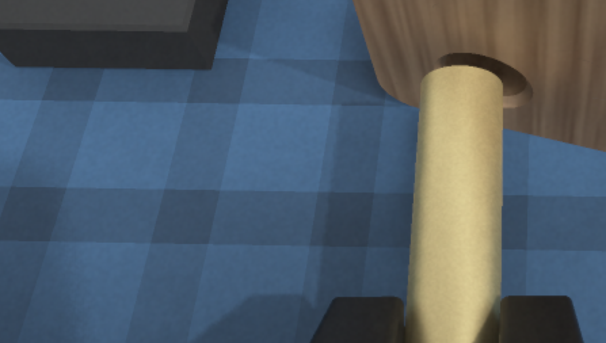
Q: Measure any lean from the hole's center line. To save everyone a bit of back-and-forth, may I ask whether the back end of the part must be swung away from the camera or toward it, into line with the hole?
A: Away

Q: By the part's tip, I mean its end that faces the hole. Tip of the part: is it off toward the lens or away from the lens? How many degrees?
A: Away from the lens, 4°

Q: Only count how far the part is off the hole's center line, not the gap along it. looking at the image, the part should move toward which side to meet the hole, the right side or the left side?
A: the right side

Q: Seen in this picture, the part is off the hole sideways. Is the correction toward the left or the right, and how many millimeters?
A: Toward the right, 2 mm

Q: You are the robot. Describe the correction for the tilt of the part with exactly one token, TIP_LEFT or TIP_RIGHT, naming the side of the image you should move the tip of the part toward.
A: TIP_RIGHT

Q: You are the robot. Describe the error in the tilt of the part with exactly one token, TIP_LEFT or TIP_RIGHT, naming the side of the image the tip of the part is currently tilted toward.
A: TIP_LEFT

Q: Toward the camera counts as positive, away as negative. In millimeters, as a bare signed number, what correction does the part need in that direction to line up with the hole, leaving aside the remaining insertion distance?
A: -3

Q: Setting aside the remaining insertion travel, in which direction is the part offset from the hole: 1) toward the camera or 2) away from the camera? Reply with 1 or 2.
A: 1

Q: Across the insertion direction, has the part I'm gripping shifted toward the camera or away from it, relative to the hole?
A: It has shifted toward the camera.
